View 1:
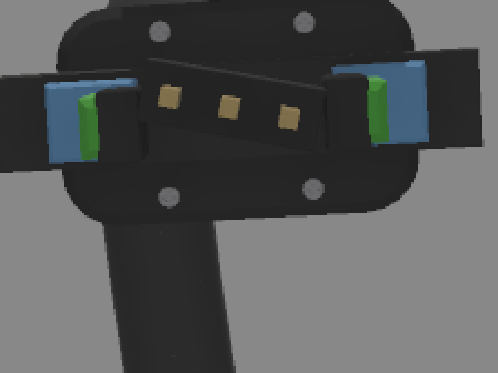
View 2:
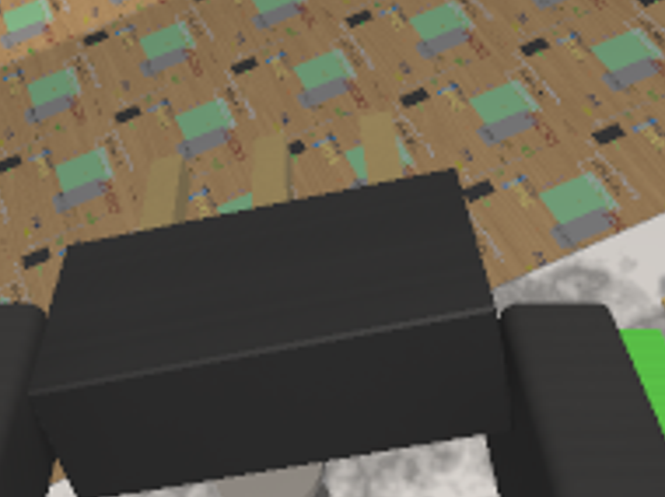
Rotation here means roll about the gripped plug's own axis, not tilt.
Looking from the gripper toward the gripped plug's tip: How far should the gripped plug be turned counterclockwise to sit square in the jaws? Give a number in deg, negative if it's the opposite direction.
-13.4
